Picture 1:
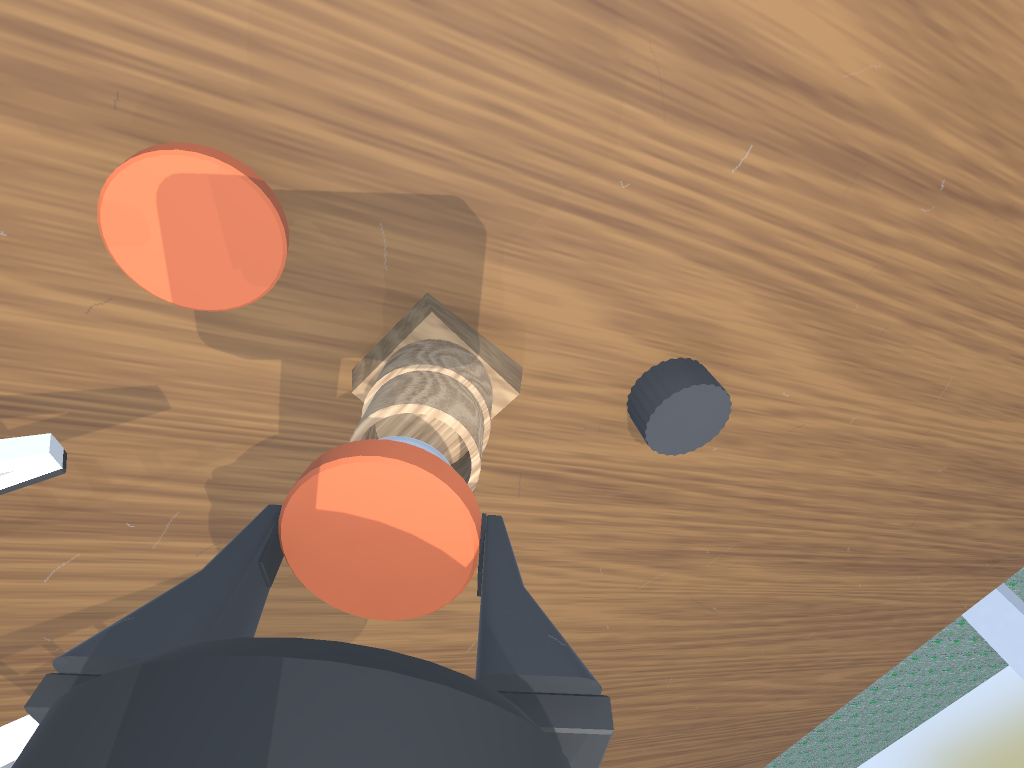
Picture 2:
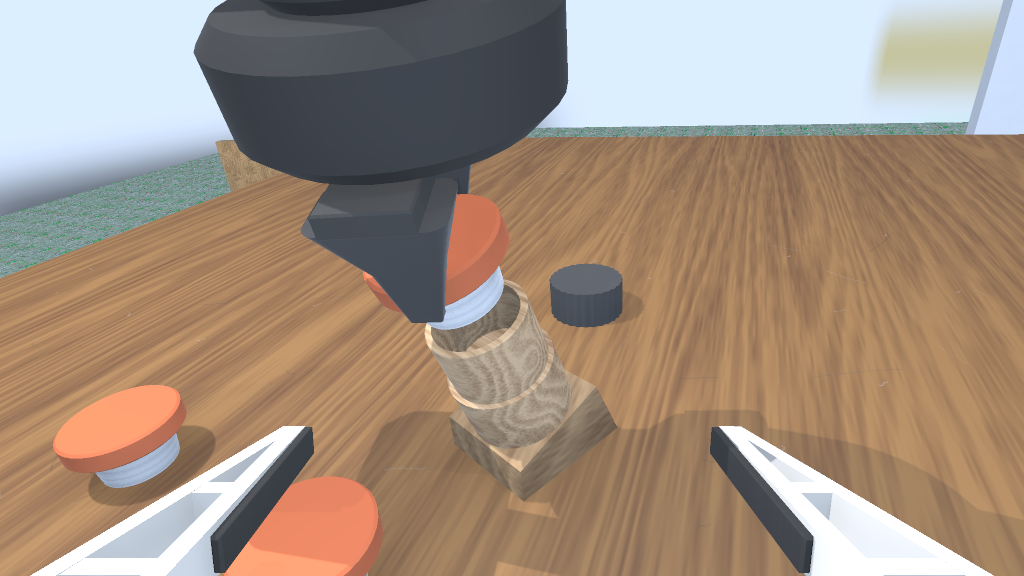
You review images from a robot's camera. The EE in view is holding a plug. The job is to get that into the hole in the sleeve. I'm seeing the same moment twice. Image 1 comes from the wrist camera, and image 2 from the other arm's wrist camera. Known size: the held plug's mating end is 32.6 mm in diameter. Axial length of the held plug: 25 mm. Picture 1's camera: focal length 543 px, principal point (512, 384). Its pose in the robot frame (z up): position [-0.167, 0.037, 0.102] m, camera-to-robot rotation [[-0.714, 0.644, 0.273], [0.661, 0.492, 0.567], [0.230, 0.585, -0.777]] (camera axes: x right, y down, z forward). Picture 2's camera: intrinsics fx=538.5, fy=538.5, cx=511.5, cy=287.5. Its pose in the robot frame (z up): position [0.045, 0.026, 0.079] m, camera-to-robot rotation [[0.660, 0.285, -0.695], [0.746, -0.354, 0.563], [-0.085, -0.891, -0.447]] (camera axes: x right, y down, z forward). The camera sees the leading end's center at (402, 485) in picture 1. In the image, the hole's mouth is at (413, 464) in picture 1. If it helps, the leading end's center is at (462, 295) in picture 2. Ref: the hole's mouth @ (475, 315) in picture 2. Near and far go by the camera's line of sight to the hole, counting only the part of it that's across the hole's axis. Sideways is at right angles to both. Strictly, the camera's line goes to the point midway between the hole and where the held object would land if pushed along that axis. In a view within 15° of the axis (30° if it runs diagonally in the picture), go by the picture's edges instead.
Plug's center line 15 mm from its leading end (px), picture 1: (388, 519)
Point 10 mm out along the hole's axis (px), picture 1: (407, 484)
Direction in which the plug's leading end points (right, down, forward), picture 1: [0.03, -0.38, 0.93]
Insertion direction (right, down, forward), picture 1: [0.00, -0.39, 0.92]
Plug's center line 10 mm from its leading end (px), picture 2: (449, 273)
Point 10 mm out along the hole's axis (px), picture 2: (464, 294)
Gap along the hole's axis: 10.8 mm
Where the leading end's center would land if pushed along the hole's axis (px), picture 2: (474, 318)
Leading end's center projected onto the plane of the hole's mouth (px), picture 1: (409, 463)
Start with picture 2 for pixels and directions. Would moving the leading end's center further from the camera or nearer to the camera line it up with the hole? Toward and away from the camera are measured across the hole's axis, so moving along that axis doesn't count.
Further
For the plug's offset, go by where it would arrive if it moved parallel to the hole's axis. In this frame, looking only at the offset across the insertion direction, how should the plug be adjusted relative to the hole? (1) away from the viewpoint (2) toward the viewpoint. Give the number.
1
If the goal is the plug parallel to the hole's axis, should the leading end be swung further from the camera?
No
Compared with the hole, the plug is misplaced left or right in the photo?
Left
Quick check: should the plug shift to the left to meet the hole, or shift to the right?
It should shift to the right.
